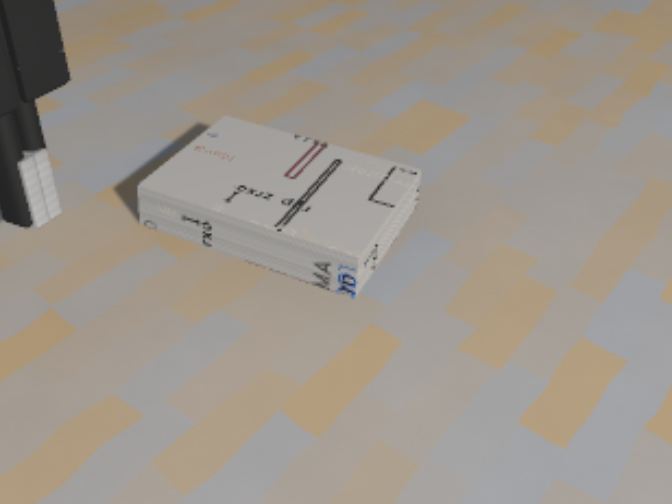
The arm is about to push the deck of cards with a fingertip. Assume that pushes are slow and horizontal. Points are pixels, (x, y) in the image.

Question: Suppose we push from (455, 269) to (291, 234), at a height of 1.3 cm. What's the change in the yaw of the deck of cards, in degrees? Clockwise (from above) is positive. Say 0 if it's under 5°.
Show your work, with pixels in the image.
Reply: In the image, it goes mostly left.
The center of mass is at (282, 196). Projected to the push's height, it's at (282, 188).
The push's line passes below the center of mass.
Pushing left, below the center of mass, turns it clockwise.
Answer: 22
